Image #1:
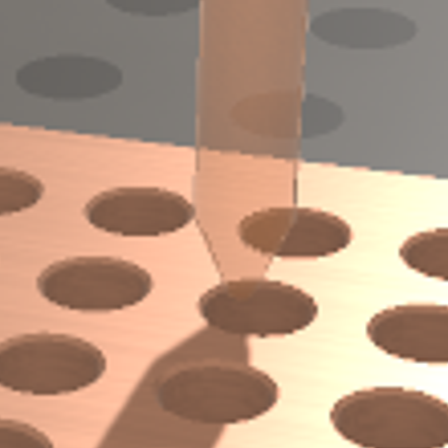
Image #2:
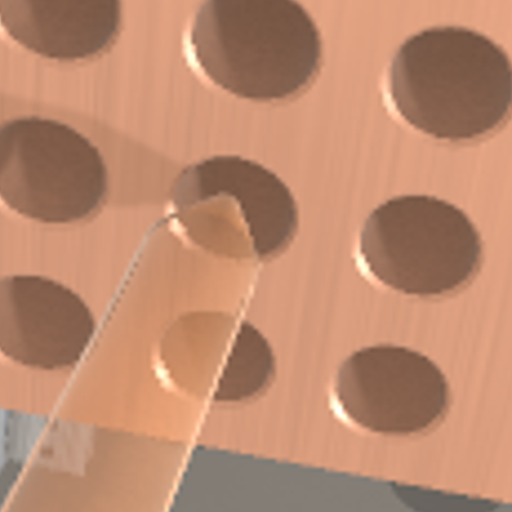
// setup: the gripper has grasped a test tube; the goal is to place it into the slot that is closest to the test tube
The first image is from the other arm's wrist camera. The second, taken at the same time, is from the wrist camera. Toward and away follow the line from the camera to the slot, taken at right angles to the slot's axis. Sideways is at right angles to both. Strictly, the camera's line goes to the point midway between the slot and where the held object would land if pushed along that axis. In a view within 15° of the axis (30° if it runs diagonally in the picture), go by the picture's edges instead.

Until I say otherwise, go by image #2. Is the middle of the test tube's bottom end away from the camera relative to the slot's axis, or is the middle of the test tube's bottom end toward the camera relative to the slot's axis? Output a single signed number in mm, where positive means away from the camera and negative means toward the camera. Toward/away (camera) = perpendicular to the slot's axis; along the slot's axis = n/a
-1.6
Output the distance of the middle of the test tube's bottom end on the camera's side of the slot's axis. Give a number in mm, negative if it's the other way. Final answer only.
1.6
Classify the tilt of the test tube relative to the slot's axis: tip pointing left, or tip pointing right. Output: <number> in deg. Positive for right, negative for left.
0
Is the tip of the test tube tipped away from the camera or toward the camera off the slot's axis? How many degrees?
0 degrees
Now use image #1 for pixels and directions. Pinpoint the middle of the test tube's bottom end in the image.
(240,293)
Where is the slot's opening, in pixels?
(257,307)
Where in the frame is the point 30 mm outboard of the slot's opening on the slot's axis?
(270,54)
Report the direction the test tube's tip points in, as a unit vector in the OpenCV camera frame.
[0.06, 0.87, 0.49]
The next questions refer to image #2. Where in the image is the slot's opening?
(232,212)
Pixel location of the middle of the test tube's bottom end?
(225,205)
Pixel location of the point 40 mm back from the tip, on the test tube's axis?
(96,490)
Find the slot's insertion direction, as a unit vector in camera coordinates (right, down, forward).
[0.03, -0.48, 0.87]
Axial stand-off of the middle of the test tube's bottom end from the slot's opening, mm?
1.8 mm
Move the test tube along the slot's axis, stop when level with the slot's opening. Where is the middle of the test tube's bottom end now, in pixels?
(229,196)
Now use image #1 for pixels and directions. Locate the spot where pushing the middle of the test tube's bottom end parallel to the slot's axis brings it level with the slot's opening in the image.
(239,307)
